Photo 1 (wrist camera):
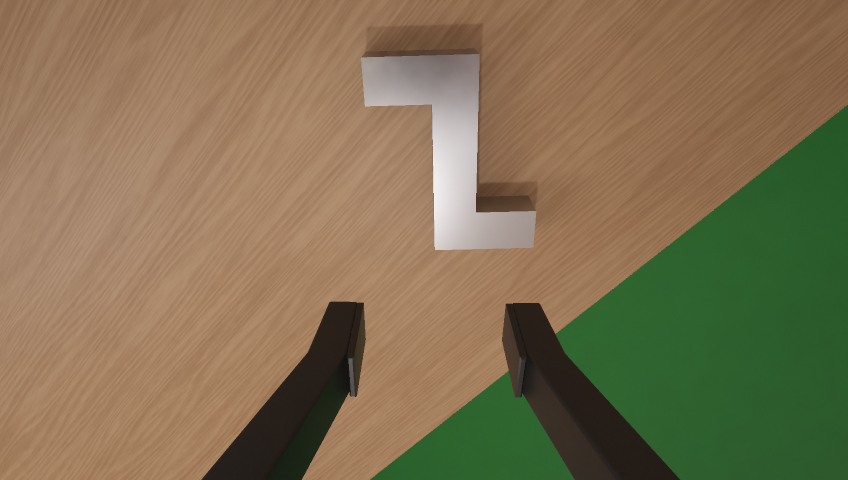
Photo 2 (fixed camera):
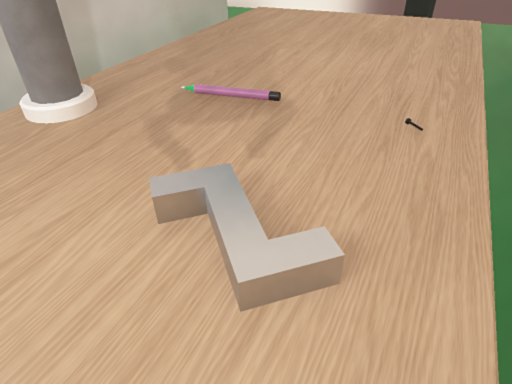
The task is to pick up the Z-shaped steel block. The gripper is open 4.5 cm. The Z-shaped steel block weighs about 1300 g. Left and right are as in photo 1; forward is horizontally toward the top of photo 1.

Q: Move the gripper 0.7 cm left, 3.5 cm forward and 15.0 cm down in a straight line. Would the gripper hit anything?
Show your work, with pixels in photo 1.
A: Path of the gripper's tip: [434, 321] to [416, 108]
Height above the table: 20.1 cm to 5.1 cm
Nothing is in the way.
Answer: No
